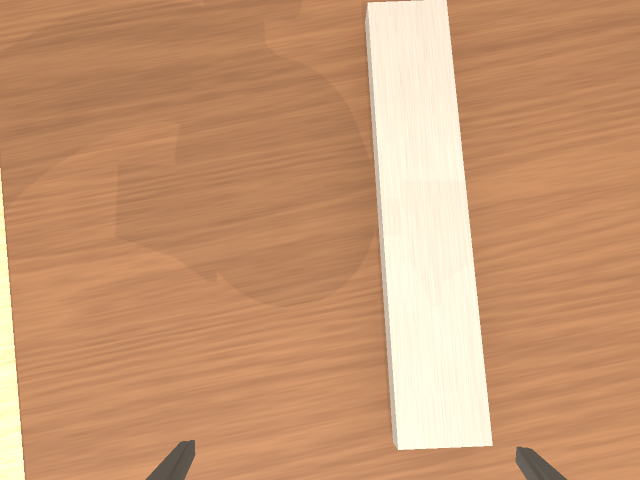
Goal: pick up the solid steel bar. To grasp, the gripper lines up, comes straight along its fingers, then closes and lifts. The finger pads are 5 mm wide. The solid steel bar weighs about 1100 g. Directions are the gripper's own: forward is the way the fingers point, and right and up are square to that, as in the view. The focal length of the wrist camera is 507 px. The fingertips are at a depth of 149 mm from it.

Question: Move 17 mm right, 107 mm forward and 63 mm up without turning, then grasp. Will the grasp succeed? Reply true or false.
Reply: true
